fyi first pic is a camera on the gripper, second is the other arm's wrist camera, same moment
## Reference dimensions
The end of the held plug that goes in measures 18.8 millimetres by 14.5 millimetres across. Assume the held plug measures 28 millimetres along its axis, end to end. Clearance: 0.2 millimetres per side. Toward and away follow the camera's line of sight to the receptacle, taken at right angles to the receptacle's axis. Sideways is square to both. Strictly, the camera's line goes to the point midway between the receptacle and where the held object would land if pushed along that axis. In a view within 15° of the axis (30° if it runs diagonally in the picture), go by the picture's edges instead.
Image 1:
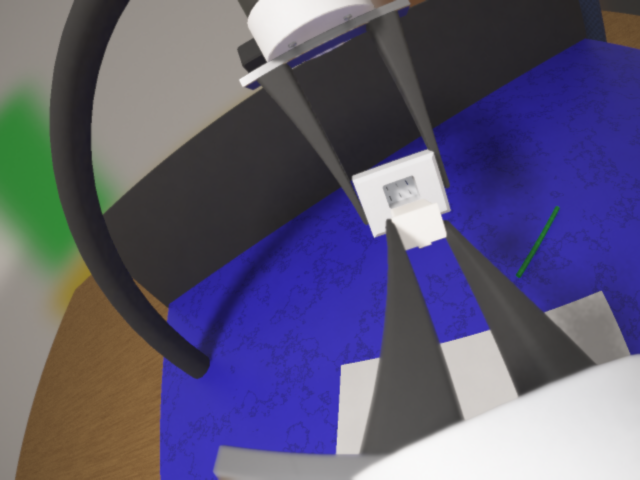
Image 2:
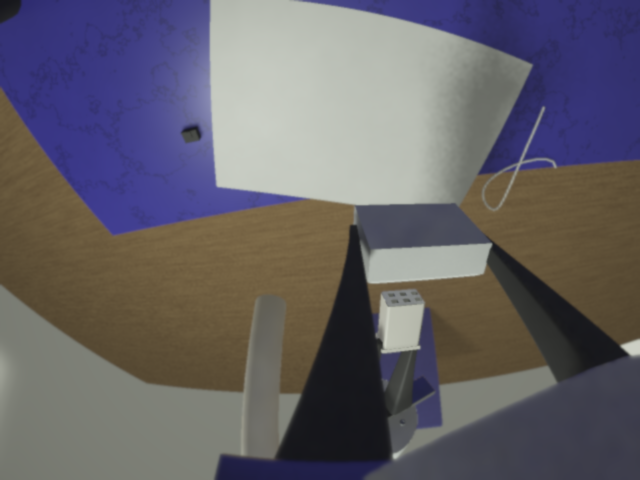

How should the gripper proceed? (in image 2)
Swing the held plug's back end 3° left and 9° to the far side, pivoting on its leading end. Move the held plug 3.0 mm right and 6.3 mm to the near side. Then push it straight in.

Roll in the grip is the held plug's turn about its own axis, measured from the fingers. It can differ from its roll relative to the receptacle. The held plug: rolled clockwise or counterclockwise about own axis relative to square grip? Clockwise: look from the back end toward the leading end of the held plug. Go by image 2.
counterclockwise
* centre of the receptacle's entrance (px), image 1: (401, 192)
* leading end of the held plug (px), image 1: (412, 217)
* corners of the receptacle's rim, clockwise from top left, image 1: (381, 185), (413, 174), (421, 198), (390, 209)
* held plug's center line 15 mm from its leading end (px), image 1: (415, 222)
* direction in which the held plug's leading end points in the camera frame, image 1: [0.14, -0.21, 0.97]
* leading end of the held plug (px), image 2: (402, 297)
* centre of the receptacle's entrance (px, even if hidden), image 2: (415, 260)
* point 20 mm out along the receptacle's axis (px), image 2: (409, 296)
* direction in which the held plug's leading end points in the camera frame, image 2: [-0.01, -0.93, -0.36]
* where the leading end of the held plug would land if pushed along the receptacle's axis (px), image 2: (410, 252)
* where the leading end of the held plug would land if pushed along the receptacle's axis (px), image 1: (404, 203)
